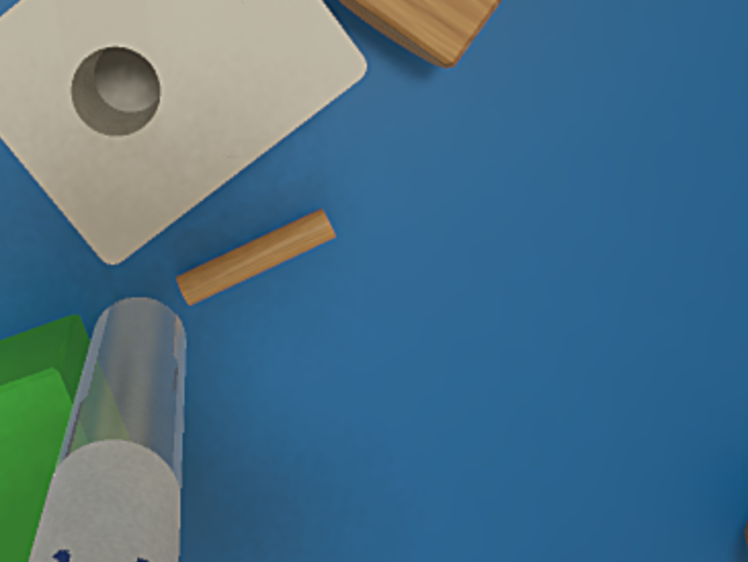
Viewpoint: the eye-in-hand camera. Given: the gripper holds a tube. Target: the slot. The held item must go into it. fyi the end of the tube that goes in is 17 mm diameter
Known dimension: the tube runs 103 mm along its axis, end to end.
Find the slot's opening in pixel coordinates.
(115, 91)

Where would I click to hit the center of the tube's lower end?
(139, 338)

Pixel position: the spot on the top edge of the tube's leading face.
(139, 299)

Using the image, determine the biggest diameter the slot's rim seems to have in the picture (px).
91

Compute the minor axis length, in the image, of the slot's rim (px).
89

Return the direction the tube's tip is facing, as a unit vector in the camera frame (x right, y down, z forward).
[0.01, -0.24, 0.97]

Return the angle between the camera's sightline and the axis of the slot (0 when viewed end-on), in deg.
7

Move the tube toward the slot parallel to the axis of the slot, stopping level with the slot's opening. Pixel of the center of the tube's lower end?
(145, 299)

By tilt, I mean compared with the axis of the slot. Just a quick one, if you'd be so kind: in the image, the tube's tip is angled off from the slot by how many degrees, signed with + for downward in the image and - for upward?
-3°

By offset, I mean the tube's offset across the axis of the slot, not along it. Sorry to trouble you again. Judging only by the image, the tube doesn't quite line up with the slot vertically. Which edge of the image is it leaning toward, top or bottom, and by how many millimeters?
Bottom, 43.0 mm

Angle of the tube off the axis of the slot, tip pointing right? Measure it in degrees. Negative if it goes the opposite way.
1

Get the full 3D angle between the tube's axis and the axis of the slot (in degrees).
4
